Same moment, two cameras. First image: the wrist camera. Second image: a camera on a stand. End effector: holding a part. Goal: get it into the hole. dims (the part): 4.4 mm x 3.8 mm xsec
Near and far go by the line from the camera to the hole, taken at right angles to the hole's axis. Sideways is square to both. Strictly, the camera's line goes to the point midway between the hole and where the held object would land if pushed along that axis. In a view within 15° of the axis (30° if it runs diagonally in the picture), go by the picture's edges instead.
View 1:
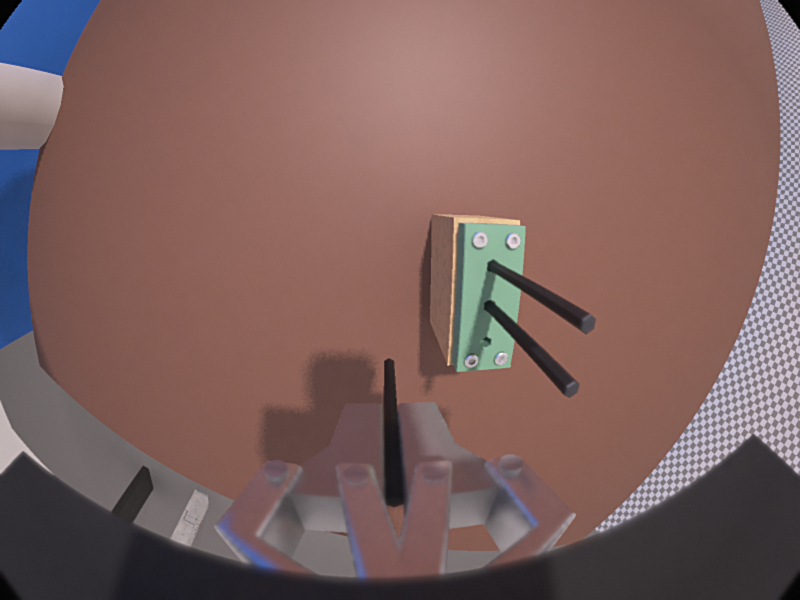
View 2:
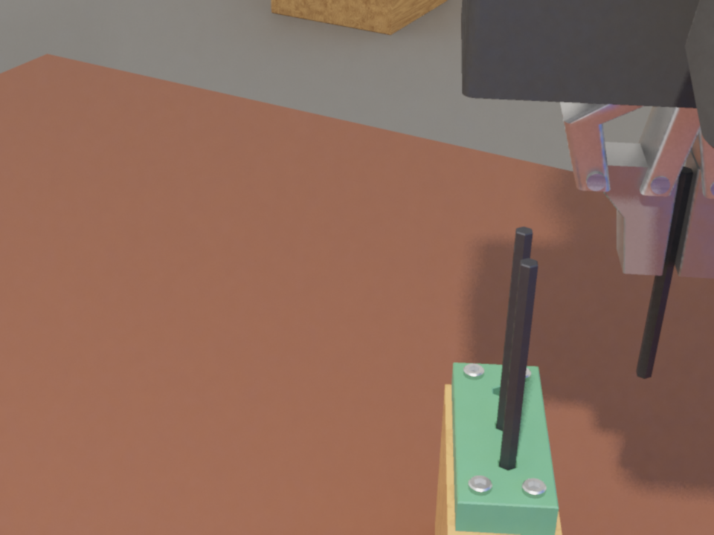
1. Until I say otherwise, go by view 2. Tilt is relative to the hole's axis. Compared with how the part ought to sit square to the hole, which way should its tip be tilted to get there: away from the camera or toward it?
Toward it
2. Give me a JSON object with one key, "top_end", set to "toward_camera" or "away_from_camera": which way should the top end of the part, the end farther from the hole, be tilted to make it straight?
{"top_end": "away_from_camera"}
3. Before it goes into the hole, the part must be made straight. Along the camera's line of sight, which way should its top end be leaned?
Away from the camera
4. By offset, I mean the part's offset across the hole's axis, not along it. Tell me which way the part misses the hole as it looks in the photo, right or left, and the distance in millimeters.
Right, 37.0 millimeters
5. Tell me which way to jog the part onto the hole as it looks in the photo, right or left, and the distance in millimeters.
Left, 37.0 millimeters
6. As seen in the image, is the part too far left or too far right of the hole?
Too far right
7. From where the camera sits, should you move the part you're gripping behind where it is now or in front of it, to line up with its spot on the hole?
In front
